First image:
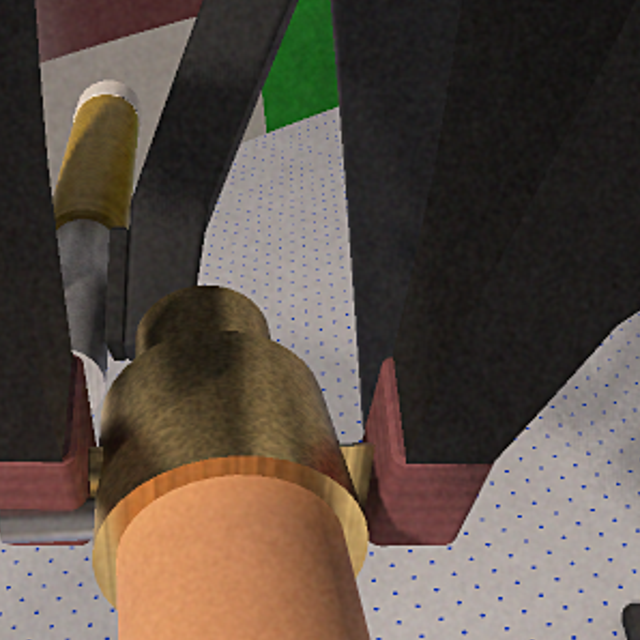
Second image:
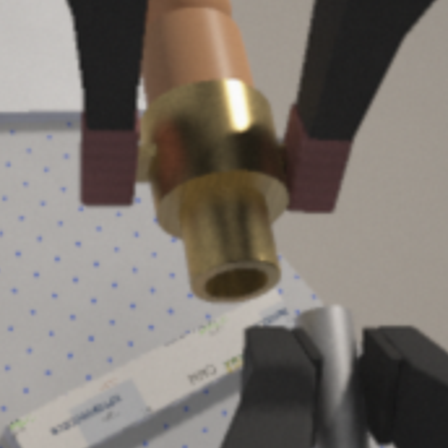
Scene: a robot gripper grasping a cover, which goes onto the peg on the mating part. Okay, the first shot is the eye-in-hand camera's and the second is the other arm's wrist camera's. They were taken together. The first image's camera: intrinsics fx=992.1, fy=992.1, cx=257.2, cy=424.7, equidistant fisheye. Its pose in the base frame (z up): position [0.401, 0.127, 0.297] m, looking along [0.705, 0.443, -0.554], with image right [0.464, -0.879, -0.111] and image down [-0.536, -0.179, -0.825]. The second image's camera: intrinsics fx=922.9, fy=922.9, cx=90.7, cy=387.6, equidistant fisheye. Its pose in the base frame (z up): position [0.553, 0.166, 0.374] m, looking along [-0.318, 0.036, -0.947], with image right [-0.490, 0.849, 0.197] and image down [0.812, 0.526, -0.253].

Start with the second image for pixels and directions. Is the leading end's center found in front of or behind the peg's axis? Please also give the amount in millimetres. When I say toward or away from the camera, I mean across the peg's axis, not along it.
12.2 mm in front
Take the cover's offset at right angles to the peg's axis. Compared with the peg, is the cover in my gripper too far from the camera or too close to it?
It's too close to the camera.
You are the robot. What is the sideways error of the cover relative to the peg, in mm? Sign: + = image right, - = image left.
-13.6 mm
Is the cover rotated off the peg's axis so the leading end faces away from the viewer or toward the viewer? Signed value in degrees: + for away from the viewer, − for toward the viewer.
-2.6
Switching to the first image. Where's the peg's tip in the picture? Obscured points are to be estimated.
(62, 385)
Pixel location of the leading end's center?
(202, 340)
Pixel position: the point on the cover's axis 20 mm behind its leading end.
(218, 461)
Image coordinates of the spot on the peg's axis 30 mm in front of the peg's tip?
(36, 564)
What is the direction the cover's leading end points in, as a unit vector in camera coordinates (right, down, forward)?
[-0.12, -0.65, 0.75]
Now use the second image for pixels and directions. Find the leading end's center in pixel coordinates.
(236, 283)
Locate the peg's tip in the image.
(322, 317)
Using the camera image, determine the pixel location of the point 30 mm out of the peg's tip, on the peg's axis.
(299, 167)
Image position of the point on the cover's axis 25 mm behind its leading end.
(212, 157)
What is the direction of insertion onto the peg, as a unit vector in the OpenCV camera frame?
[0.04, 0.95, -0.31]
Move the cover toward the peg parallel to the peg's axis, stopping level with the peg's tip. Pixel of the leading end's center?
(238, 300)
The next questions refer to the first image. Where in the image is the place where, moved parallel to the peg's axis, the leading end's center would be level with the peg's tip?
(201, 327)
